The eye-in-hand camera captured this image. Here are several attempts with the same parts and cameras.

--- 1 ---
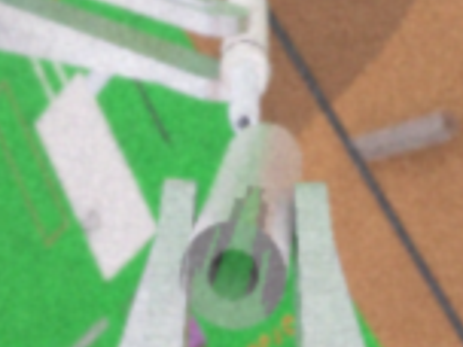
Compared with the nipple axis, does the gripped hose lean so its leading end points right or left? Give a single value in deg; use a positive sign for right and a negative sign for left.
4

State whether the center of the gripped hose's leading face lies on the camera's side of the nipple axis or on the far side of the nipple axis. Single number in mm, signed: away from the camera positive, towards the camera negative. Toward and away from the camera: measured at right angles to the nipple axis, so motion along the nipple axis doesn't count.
-0.2

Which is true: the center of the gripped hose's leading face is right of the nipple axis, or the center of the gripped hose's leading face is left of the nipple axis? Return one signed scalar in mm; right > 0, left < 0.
2.7

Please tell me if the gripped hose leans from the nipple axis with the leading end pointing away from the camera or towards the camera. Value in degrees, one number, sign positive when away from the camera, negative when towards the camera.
9

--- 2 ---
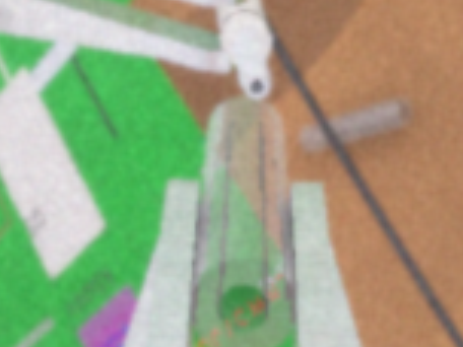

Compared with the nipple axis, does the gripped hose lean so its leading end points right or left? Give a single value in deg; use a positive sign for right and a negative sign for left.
4

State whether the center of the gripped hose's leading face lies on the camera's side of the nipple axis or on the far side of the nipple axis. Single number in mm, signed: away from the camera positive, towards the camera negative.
0.9

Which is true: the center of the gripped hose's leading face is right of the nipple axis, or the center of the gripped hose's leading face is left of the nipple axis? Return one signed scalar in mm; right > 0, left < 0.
-2.7

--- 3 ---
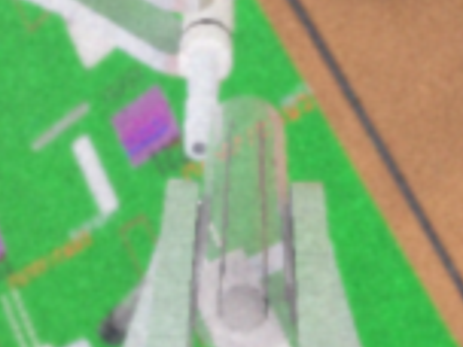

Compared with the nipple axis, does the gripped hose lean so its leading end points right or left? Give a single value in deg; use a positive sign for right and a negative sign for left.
1

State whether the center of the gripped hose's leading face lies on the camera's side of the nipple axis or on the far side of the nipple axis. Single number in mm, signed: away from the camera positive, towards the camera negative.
-4.3

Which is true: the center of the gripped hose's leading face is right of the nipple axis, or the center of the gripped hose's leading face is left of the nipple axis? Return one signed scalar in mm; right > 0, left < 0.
6.0

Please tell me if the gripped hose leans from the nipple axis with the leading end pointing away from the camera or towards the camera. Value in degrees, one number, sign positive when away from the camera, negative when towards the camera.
13

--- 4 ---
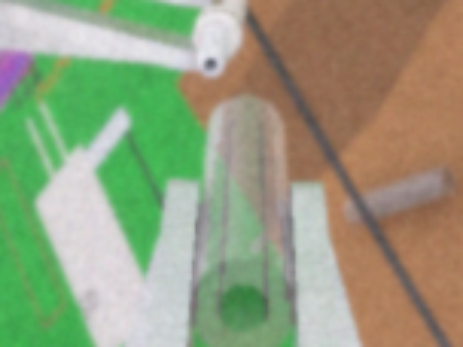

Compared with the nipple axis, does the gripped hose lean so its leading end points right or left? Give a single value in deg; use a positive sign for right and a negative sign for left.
-1

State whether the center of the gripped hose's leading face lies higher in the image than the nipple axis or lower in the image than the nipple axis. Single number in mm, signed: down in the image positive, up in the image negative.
5.0

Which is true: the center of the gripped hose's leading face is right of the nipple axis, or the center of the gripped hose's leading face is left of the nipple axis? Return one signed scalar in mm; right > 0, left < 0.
5.5

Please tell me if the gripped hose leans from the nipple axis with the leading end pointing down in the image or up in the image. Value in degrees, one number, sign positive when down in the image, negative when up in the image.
-6

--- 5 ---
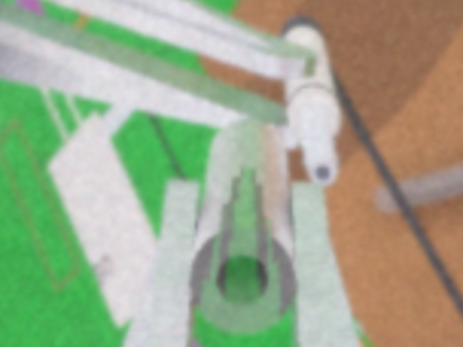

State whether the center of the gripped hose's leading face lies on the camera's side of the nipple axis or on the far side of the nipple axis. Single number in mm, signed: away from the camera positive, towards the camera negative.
-4.4

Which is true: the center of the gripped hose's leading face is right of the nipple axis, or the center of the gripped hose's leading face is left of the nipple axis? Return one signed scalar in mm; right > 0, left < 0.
-9.7

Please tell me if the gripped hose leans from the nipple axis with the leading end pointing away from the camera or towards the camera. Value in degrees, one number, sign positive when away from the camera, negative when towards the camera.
5

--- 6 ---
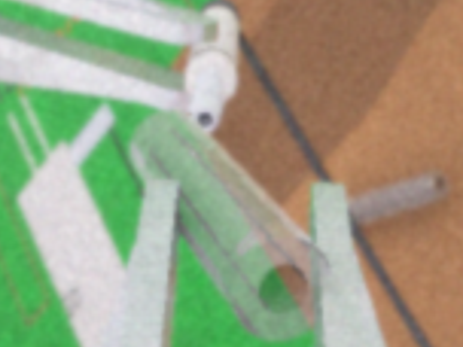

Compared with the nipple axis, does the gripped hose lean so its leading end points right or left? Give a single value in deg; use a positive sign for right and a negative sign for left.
-17

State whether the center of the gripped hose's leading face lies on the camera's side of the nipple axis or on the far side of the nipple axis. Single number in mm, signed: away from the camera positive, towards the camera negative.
2.2

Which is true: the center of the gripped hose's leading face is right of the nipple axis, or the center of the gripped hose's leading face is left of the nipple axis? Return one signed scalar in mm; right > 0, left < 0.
-4.2

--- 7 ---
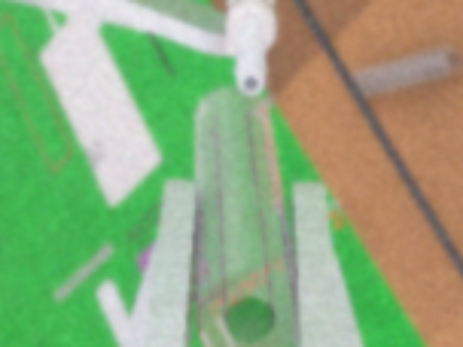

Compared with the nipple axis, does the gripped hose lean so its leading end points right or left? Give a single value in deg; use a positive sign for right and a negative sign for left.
-3

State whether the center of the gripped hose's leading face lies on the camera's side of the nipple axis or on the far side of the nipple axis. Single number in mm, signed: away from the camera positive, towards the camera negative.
-0.1

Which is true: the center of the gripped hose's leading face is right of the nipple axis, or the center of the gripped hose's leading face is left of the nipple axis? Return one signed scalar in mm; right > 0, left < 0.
-2.4

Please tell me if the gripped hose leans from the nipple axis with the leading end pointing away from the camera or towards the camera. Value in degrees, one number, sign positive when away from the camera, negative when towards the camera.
1

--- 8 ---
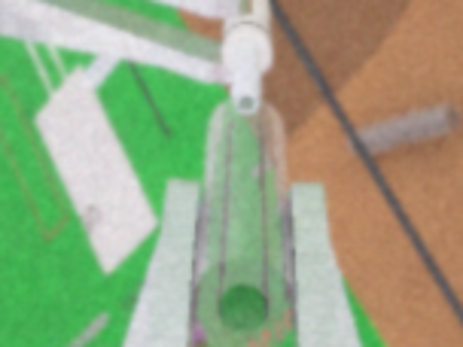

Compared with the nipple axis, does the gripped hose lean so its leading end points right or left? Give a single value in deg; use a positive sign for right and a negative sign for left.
0

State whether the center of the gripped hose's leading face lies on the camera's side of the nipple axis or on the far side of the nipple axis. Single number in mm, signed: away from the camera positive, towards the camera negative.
0.0

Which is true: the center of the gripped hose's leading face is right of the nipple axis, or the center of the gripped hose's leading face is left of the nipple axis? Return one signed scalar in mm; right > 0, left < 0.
0.0

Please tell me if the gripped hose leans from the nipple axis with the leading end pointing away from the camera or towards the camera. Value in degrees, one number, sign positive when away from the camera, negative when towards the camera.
0
